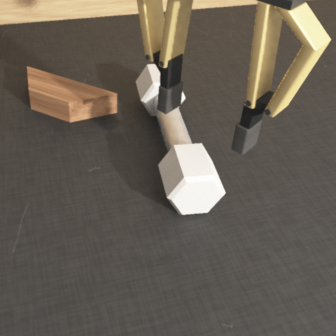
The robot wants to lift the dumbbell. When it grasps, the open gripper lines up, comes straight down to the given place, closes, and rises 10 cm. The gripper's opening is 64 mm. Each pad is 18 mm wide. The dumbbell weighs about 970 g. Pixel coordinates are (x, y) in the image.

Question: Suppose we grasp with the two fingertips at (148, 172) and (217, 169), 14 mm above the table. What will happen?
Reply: It swings in the fingers, since they grip too far from its center of mass.
